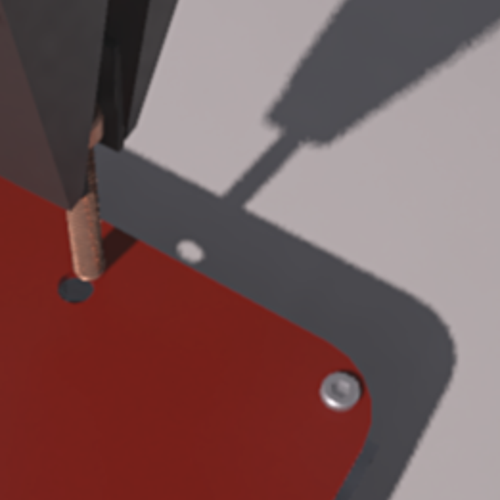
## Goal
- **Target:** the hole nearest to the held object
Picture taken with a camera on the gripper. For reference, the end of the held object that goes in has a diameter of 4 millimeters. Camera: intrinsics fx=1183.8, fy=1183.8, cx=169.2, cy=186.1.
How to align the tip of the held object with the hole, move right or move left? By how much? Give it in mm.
2 mm left
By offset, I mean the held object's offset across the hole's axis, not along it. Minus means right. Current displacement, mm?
-2 mm
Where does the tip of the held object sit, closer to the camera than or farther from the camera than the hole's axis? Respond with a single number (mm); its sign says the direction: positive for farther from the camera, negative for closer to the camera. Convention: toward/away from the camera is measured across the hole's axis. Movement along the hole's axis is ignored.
2
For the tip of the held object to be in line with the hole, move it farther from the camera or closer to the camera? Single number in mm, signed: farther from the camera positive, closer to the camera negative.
-2
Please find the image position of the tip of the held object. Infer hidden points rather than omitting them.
x=89, y=268
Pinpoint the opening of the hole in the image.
x=75, y=287
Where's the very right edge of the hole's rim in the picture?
x=93, y=284
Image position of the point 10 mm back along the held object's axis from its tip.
x=84, y=226
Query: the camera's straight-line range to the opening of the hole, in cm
15.3 cm
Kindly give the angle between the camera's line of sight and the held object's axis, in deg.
31.1
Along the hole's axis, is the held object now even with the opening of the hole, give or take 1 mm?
yes
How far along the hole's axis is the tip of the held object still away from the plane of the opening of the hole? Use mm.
0 mm
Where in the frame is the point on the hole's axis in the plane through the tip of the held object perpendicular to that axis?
x=75, y=286
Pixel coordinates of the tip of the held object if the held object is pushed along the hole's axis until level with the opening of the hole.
x=89, y=268
